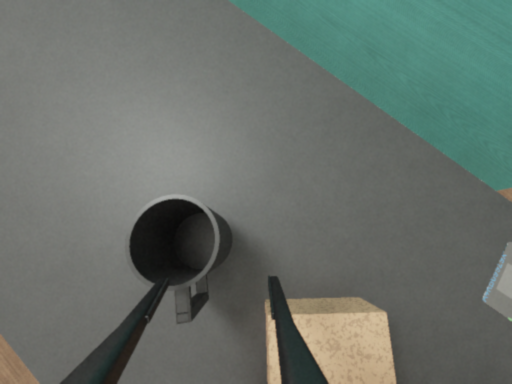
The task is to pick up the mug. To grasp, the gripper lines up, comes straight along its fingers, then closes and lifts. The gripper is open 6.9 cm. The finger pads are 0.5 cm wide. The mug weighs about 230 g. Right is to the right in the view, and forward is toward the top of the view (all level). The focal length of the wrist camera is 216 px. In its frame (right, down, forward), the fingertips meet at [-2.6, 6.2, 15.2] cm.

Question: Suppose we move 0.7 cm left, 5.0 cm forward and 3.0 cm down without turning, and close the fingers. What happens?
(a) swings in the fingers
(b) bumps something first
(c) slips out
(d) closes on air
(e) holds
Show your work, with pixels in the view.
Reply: Open fingertips: [179, 214] and [257, 212]
Their height above the table: 8.7 cm
Way in: clear.
The fingers overlap it by 1.7 cm from their tips.
Width at the pads: 1.1 cm
Once gripped, the pads press on it about 10° from head-on.
Weight: about 230 g
Center of mass: [193, 246]
The pads can hold that.
Answer: e

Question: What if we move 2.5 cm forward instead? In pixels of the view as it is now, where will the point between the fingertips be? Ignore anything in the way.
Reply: [220, 242]

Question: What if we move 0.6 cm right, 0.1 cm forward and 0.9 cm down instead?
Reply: [228, 275]

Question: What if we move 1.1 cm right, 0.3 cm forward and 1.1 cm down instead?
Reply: [235, 272]

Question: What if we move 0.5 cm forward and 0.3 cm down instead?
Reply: [219, 271]
